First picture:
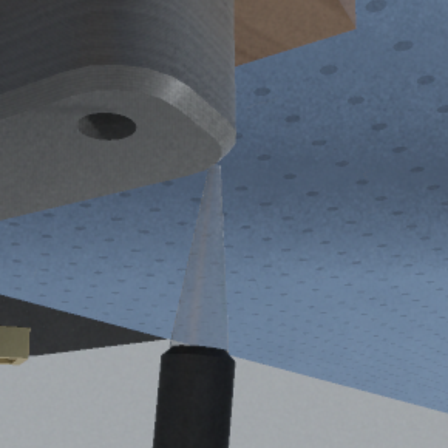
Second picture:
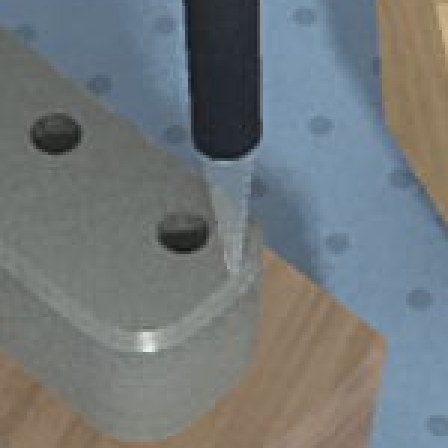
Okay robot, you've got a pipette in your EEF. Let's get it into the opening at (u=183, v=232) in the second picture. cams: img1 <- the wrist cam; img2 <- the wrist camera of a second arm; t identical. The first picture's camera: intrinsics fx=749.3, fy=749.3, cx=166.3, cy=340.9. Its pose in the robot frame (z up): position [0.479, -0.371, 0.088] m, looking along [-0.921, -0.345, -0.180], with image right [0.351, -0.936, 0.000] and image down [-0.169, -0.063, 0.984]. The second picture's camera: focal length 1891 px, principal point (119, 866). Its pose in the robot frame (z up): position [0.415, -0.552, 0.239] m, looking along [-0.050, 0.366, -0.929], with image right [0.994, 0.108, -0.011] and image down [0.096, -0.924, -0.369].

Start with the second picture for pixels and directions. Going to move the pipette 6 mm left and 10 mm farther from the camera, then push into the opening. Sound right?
No. Swing the pipette's rear end 5° right and 4° closer to the camera, pivoting on its leading end. Then make that move, and slide it straight in.
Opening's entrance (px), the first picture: (106, 126)
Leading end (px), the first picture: (214, 166)
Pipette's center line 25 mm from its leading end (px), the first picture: (194, 400)
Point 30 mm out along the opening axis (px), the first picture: (102, 395)
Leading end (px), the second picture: (233, 271)
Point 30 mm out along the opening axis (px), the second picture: (188, 45)
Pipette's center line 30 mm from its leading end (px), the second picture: (223, 65)
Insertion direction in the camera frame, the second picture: [0.01, 0.37, 0.93]
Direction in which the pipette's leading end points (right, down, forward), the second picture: [0.09, 0.44, 0.90]
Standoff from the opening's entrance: 6 mm
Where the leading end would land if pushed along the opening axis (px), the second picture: (231, 302)
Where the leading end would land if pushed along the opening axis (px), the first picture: (214, 114)
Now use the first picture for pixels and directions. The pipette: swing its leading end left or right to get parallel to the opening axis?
Left
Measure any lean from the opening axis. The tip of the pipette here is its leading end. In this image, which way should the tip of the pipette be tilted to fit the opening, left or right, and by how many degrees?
Left, 5 degrees
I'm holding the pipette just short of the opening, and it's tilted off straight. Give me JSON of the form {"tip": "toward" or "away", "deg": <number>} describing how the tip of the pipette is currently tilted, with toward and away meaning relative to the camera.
{"tip": "toward", "deg": 3}
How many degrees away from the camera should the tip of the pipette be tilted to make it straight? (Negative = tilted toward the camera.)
3°
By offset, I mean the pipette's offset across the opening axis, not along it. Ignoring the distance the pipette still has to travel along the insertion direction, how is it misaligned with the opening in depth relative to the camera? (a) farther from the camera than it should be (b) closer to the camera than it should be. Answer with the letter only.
b
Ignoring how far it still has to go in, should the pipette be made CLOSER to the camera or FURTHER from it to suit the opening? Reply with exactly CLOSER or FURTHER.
FURTHER
